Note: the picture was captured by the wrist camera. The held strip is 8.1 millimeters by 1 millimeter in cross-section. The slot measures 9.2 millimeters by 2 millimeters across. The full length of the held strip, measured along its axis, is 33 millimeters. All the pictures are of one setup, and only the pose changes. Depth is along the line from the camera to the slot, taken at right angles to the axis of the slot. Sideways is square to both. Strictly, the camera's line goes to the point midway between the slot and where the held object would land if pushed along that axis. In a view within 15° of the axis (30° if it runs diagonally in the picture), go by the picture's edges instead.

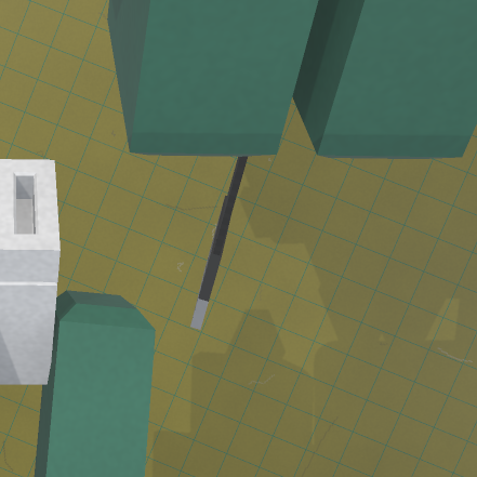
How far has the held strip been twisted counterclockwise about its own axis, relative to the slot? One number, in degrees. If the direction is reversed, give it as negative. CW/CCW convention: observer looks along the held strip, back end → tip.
-20

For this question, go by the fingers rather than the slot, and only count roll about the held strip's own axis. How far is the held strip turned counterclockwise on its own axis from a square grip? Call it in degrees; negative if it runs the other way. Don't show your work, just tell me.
-20

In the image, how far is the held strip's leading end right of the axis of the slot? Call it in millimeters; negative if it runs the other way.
19

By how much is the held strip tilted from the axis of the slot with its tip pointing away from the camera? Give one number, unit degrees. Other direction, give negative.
-1

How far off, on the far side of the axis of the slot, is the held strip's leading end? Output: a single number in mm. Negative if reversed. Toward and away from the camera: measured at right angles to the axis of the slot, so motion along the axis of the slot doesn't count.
-10
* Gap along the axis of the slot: 1 mm

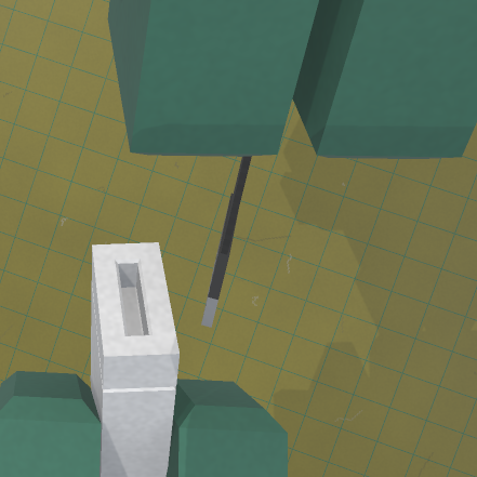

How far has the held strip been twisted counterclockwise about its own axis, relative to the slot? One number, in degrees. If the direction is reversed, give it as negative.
-20

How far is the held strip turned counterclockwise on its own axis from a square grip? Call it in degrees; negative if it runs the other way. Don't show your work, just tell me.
-20

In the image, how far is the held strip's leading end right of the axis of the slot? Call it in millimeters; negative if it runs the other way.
8

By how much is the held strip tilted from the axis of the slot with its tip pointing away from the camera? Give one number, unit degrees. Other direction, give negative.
0
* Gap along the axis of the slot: 0 mm

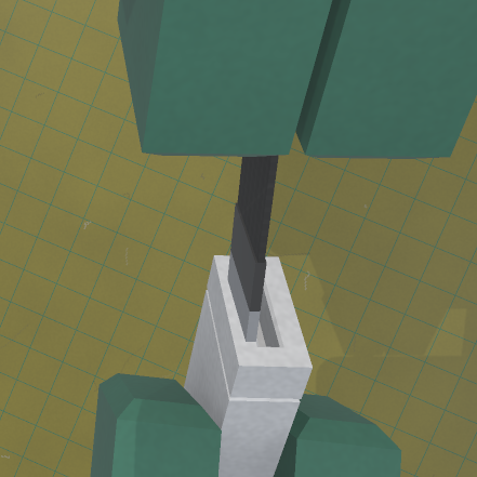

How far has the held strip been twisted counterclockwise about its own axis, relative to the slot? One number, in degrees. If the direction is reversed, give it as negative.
1

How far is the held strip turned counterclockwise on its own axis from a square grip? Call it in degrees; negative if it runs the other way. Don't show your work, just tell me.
0

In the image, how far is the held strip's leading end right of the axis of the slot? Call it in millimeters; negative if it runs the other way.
-2

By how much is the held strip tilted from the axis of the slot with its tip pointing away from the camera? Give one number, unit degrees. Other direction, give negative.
-1

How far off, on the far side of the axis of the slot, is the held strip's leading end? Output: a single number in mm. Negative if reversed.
-4
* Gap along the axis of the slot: 3 mm

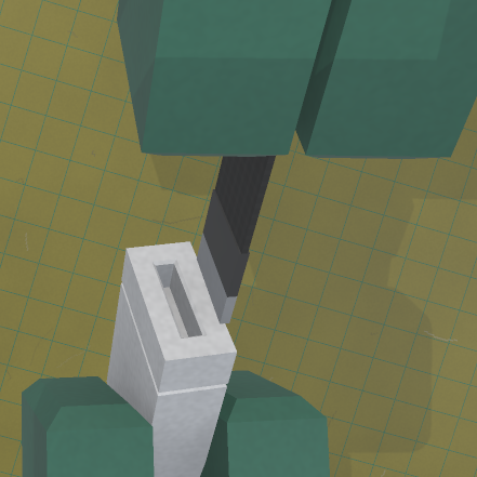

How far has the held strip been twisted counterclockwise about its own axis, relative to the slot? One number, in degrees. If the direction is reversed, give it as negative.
-2

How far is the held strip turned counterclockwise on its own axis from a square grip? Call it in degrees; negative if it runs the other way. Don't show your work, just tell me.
6

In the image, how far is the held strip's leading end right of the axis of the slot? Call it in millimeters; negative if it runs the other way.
3

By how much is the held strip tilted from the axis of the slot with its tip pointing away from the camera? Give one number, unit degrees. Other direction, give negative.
1

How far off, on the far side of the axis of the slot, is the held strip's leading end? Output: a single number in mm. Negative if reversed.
1
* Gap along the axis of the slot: 1 mm

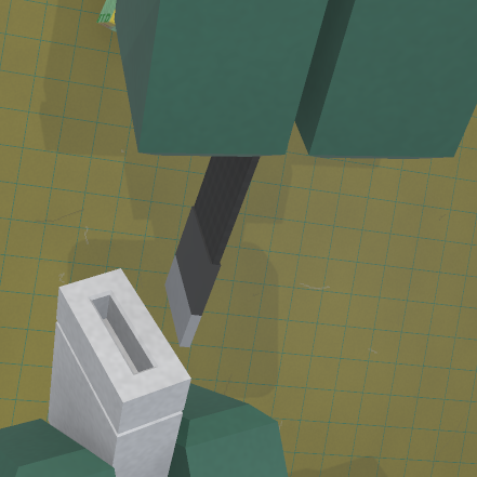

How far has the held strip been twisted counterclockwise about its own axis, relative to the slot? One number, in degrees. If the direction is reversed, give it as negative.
-21

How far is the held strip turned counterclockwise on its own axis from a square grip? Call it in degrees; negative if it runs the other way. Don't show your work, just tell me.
1

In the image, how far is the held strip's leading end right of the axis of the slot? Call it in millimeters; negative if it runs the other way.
5

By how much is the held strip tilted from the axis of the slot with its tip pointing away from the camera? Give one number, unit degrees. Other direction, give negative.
-9

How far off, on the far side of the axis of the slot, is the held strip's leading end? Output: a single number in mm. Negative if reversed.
2
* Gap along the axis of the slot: 2 mm

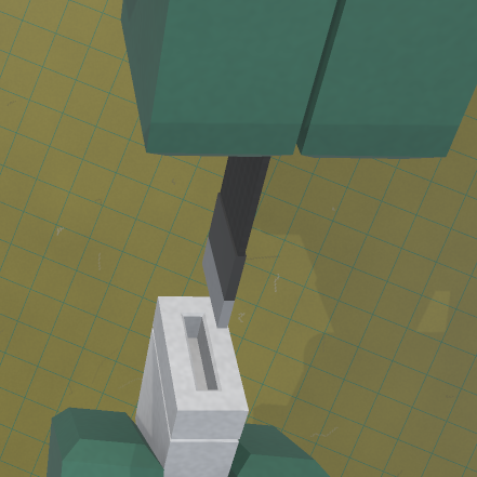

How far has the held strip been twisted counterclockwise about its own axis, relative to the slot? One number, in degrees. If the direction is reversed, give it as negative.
0

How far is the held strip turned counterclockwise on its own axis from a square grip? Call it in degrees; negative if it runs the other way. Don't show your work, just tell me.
0

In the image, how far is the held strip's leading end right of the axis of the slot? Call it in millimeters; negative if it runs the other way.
0

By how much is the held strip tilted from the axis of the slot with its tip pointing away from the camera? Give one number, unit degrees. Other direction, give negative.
0

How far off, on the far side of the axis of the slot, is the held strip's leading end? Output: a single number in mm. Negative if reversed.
0
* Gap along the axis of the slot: 9 mm

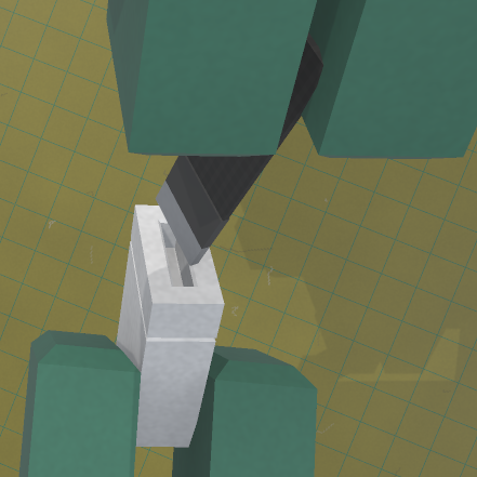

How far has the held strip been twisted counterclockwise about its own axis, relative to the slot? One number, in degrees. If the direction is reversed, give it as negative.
22

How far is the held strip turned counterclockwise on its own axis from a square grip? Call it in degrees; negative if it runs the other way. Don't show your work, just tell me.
21

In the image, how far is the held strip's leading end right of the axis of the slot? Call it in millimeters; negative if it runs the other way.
0

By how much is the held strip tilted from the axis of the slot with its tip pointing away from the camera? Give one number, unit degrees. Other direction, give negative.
18

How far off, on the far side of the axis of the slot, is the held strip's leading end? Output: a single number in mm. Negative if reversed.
1
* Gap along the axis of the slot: 2 mm

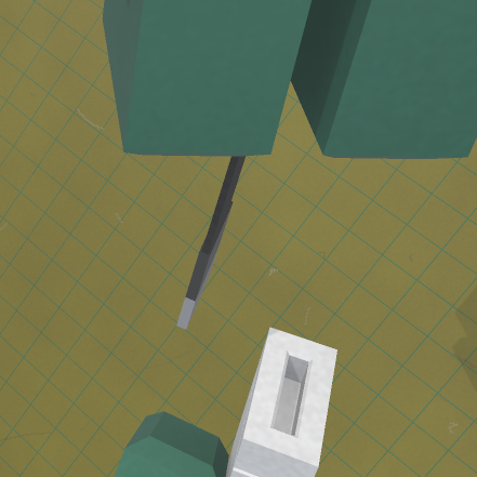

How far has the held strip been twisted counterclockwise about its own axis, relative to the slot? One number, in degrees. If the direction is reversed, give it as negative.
-3

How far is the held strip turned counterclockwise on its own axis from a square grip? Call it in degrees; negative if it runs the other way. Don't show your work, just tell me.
-27

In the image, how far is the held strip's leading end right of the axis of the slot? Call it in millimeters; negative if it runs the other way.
-11

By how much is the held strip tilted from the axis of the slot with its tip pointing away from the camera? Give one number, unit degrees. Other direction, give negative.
-3
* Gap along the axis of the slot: 8 mm
